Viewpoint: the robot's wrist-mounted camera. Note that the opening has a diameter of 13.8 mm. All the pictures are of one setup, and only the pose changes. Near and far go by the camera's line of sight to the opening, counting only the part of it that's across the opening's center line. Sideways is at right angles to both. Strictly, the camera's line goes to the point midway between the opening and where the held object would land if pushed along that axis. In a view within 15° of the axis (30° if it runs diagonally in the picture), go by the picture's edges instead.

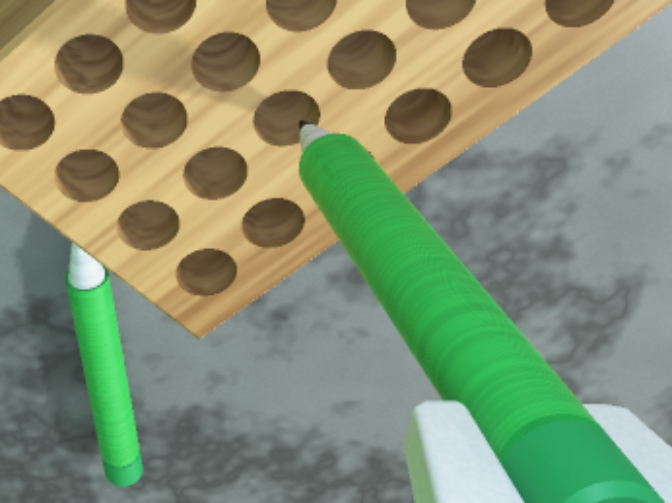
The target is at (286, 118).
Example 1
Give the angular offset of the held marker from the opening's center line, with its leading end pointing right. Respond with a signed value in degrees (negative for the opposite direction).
-5.3
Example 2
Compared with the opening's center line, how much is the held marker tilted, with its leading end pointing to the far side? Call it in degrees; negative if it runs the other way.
10.4
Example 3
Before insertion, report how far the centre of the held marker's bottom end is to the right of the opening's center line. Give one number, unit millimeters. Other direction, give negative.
2.4
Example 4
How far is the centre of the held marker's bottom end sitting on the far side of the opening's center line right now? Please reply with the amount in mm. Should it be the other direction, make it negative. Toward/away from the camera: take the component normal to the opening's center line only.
2.3
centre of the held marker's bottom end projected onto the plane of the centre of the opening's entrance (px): (301, 122)

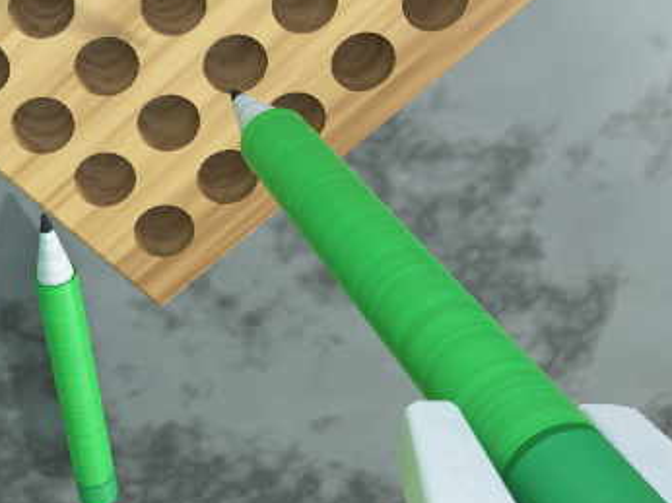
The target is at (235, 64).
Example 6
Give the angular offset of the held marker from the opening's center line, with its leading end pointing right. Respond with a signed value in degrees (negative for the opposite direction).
-7.9
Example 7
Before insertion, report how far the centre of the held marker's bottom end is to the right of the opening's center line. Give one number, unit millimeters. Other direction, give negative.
-2.9
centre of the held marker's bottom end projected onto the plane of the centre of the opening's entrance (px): (222, 70)

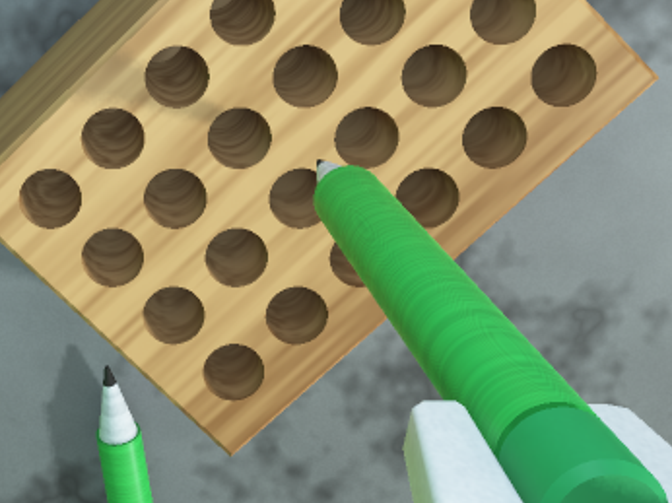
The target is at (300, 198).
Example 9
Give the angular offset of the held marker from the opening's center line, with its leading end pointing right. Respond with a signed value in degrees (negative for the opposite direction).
0.0
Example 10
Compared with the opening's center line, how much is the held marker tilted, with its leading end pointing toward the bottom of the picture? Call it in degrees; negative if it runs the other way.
0.0
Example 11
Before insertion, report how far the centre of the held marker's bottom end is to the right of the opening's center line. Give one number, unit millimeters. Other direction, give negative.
1.4
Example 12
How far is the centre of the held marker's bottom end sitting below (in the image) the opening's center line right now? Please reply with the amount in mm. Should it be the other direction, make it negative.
-11.0
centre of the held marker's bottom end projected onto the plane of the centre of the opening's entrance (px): (309, 150)

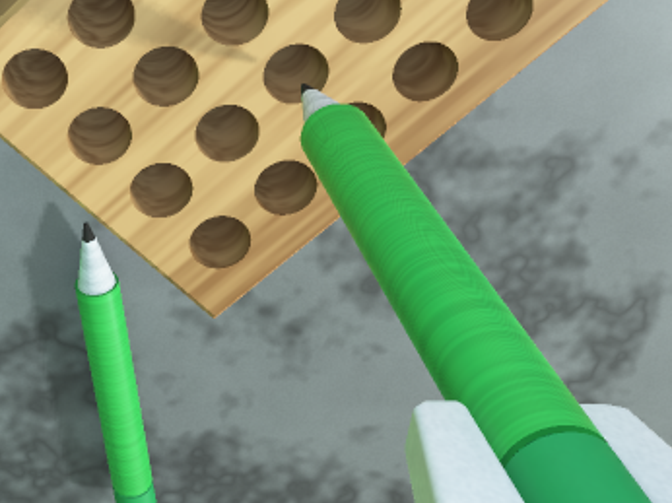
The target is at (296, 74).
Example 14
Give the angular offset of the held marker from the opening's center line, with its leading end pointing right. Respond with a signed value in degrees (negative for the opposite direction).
0.0
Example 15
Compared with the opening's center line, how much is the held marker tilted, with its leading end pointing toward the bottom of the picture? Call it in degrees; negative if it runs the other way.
0.0
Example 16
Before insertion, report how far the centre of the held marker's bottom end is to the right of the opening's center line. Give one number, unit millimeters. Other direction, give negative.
0.0
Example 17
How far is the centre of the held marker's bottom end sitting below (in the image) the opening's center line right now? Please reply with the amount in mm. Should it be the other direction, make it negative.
0.0
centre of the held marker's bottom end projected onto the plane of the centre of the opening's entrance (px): (296, 74)

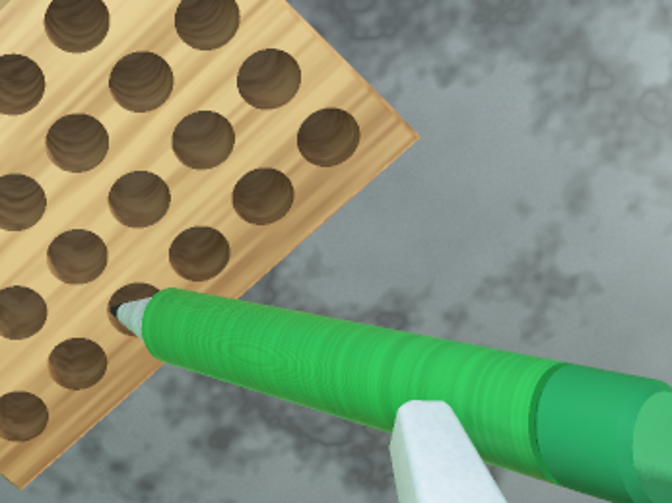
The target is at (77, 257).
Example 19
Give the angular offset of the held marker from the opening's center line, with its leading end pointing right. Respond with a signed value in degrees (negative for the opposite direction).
-28.7
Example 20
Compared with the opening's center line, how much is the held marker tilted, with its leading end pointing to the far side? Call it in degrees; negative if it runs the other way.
20.2
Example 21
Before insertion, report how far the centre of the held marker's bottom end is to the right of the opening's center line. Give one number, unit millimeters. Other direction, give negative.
5.4
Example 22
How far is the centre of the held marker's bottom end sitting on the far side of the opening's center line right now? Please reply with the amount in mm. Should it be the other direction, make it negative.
-1.0
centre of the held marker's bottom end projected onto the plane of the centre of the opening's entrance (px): (100, 249)

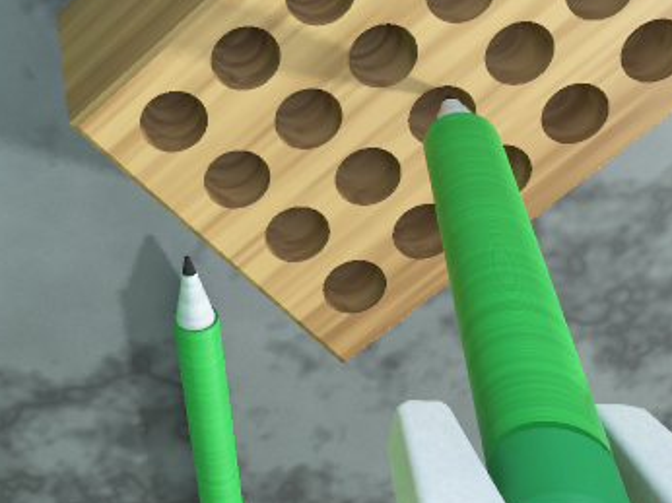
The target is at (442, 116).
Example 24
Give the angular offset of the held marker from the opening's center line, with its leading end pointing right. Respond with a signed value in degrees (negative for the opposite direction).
11.8
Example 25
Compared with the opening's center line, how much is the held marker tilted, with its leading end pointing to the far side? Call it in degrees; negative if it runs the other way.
12.3
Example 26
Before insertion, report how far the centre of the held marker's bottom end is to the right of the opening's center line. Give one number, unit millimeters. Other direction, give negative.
3.5
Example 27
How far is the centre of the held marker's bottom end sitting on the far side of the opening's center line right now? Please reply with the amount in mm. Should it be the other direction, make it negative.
-3.0
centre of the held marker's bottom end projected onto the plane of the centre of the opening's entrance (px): (447, 95)

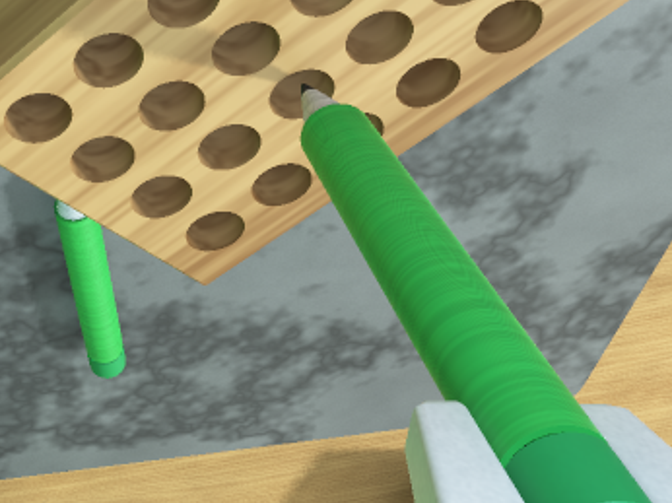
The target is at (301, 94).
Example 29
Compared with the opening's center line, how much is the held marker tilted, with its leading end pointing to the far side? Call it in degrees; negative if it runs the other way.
17.5
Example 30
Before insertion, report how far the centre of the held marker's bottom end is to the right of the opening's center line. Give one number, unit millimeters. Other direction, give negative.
1.1
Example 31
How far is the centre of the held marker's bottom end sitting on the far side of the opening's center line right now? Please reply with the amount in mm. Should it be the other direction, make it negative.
-2.4
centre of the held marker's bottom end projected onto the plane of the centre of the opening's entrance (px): (303, 85)

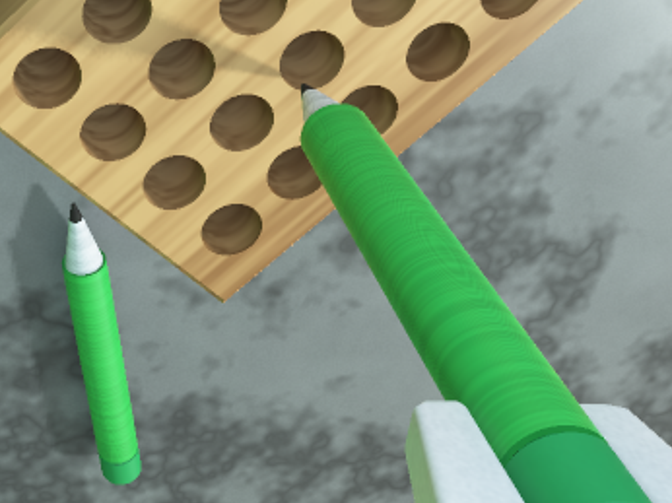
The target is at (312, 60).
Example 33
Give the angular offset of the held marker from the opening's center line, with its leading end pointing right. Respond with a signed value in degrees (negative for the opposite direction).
2.2
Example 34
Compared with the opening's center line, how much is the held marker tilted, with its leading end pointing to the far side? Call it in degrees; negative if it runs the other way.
6.8
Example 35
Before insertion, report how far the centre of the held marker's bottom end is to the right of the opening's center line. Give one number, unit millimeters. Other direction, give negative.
-4.5
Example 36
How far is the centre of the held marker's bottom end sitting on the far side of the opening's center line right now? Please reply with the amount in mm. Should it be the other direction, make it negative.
2.0
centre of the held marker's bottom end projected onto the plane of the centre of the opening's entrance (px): (299, 80)
